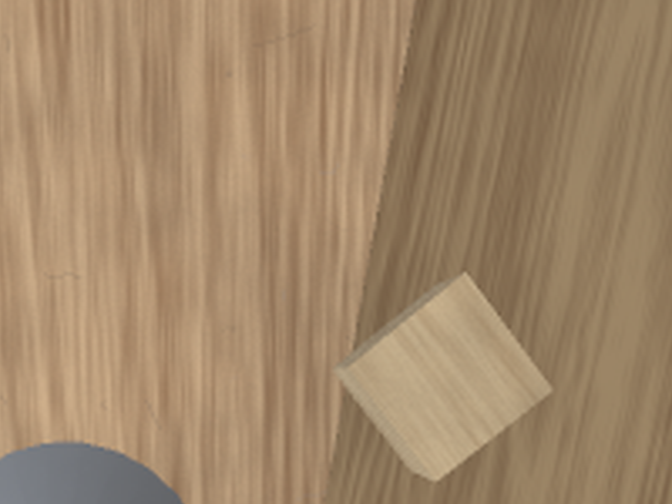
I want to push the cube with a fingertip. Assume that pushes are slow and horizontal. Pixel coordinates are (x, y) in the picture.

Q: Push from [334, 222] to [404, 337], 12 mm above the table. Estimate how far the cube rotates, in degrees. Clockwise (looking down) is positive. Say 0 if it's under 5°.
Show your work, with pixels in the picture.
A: In the picture, it goes mostly down.
The center of mass is at [435, 378]. Projected to the push's height, it's at [431, 379].
The push's line passes through the center of mass.
Pushing down, through the center of mass, slides it with almost no turn.
Answer: 0
